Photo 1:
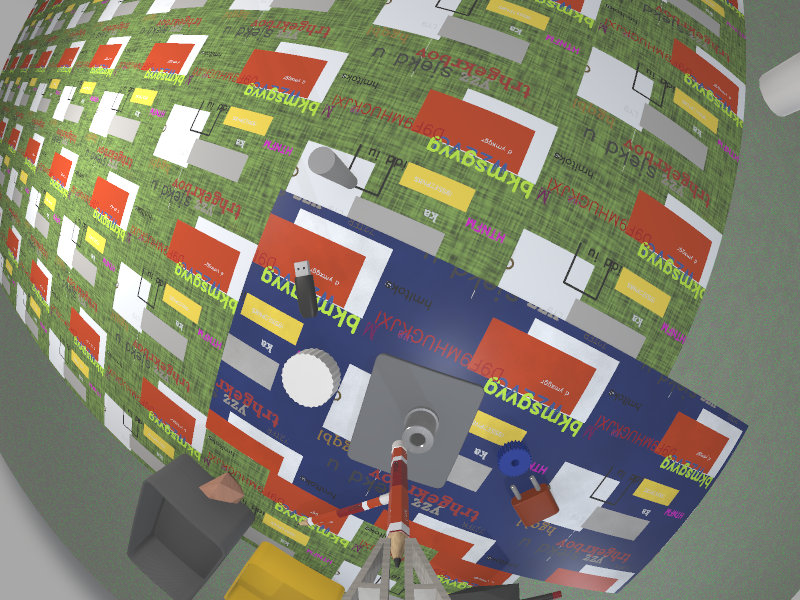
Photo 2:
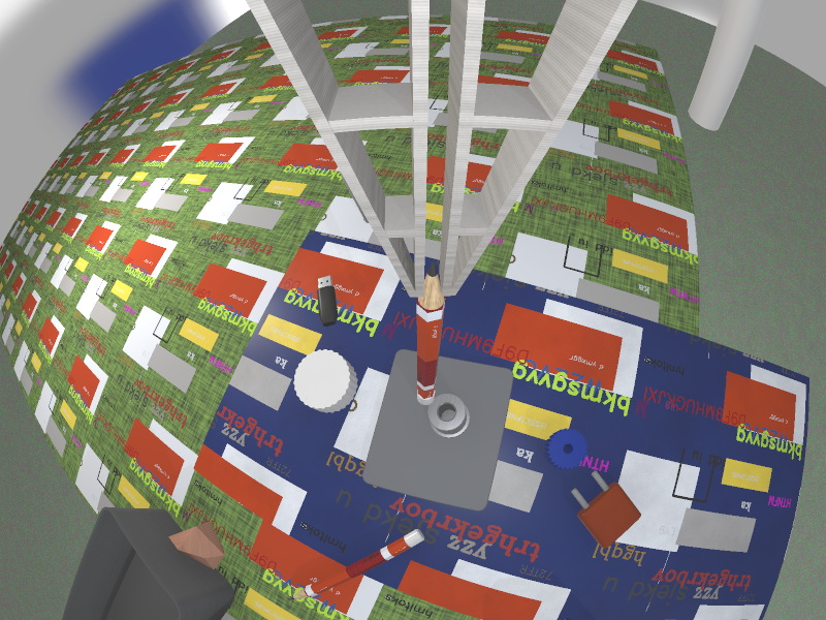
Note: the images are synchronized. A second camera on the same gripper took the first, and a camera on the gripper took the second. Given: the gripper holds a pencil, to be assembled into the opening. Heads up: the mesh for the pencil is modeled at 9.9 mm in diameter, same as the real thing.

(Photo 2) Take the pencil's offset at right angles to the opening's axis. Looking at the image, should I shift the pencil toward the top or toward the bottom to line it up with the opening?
Shift it toward the bottom of the image.

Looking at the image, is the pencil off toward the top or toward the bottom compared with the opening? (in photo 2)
It's off toward the top of the image.

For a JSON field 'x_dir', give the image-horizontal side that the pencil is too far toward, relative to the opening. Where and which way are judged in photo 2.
left

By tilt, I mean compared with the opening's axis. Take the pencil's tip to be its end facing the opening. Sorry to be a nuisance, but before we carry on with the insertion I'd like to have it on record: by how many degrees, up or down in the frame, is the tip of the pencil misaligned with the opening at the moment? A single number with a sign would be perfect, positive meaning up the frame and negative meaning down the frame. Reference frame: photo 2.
-6.9°

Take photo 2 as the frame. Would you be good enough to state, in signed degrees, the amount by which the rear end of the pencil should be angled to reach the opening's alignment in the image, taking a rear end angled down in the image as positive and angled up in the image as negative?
+6.9°

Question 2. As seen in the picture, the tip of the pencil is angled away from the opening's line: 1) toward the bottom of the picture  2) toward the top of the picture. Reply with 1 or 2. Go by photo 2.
1

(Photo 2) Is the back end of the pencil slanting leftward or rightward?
It slants rightward.
